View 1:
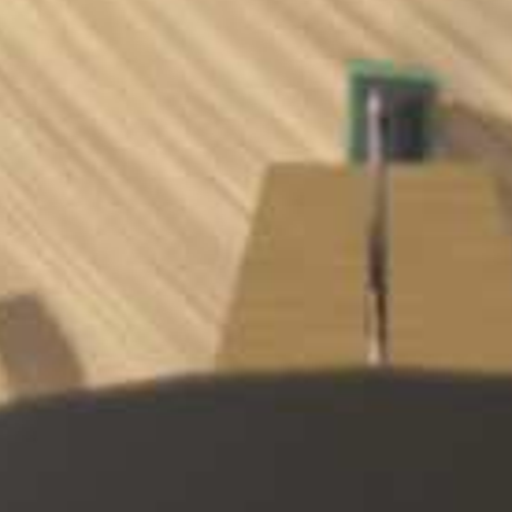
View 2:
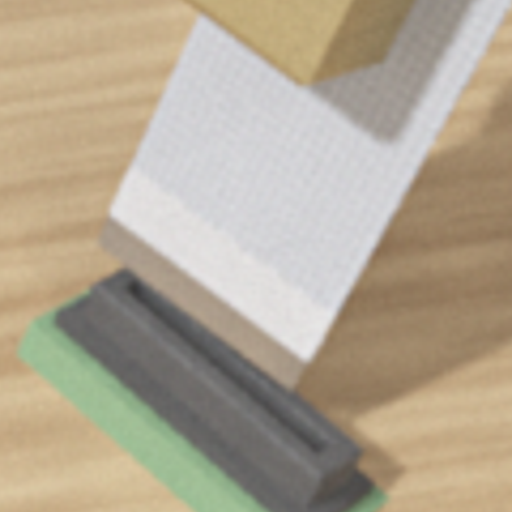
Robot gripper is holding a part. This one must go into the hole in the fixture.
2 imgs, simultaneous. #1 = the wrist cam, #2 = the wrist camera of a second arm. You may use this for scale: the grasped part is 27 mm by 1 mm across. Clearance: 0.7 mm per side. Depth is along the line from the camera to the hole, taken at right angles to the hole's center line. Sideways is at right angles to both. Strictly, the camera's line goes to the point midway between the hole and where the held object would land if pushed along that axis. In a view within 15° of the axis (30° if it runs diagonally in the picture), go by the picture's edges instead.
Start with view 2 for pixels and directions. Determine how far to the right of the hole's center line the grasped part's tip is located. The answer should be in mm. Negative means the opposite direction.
-5.1

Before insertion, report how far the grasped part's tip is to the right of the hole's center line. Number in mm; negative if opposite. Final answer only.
-5.1

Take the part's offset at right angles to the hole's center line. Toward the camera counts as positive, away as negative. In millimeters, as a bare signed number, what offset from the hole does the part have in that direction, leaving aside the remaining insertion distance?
-3.0

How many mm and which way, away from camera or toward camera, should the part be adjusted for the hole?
3.0 mm toward the camera.

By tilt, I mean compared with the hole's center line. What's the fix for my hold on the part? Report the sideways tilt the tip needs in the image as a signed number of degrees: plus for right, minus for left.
5.2°

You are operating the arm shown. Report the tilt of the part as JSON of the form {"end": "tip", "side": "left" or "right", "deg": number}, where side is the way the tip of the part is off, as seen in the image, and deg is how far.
{"end": "tip", "side": "left", "deg": 5.2}

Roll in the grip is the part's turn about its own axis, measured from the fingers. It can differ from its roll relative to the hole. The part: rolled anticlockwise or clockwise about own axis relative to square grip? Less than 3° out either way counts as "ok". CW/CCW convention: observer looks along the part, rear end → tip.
anticlockwise

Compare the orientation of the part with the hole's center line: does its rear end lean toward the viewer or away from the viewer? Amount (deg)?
10.4° away

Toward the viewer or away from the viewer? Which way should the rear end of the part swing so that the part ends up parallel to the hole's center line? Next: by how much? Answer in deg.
10.4° toward

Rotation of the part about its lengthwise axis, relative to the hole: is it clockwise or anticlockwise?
anticlockwise

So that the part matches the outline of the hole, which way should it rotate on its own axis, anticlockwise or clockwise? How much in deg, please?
5.1° clockwise
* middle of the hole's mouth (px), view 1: [379, 199]
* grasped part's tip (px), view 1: [379, 169]
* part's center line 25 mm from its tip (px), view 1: [379, 231]
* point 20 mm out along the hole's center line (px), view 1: [350, 247]
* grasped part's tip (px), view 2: [194, 314]
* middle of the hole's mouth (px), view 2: [227, 363]
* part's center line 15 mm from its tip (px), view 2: [252, 198]
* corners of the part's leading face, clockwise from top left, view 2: [97, 244], [102, 241], [294, 387], [289, 390]
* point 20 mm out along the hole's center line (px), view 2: [284, 220]
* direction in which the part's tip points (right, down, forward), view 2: [-0.33, 0.68, 0.65]
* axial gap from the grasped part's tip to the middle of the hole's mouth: 2.0 mm
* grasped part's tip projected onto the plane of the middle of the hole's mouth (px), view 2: [189, 328]
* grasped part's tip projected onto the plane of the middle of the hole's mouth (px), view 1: [382, 165]
